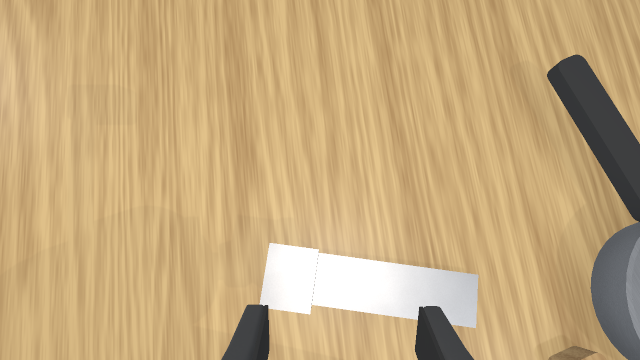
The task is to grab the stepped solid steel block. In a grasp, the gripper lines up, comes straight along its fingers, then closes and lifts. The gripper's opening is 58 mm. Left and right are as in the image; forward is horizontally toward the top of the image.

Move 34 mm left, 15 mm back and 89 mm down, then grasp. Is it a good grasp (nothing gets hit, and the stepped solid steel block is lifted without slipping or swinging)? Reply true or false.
false

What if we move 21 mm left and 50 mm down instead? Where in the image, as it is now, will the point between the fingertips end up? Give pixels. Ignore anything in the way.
[295, 312]

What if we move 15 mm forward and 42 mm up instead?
[351, 297]
